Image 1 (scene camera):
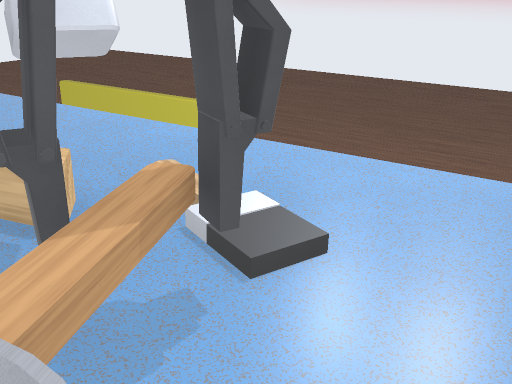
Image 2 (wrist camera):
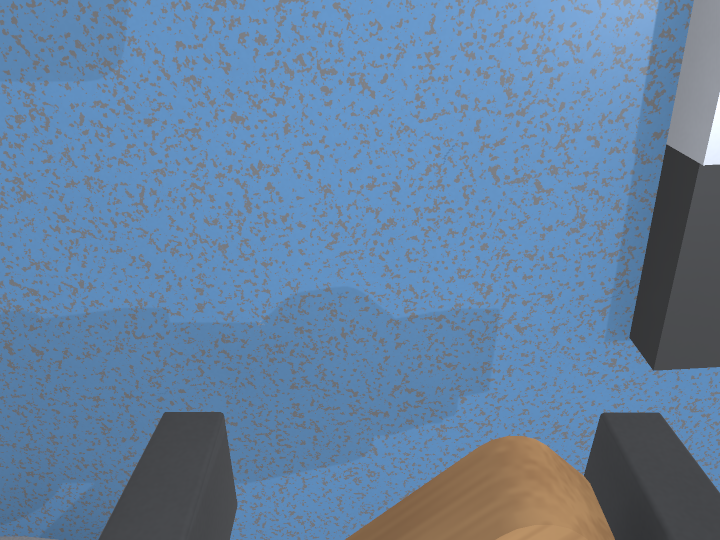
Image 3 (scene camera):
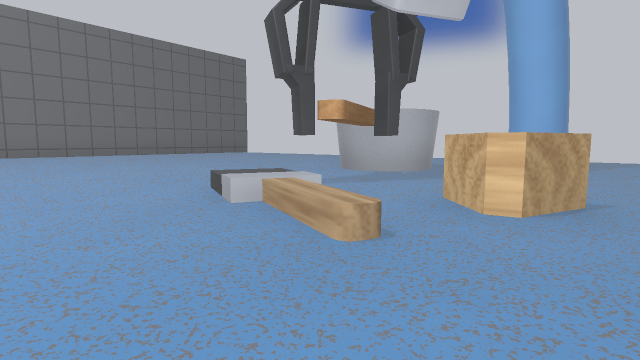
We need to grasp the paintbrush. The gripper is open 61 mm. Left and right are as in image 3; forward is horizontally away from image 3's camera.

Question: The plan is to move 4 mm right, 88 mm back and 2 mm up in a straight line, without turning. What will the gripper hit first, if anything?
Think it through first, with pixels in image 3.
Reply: Path of the gripper's tip: [346, 135] to [365, 128]
Height above the table: 37 mm to 39 mm
Nothing is in the way.
Answer: Nothing
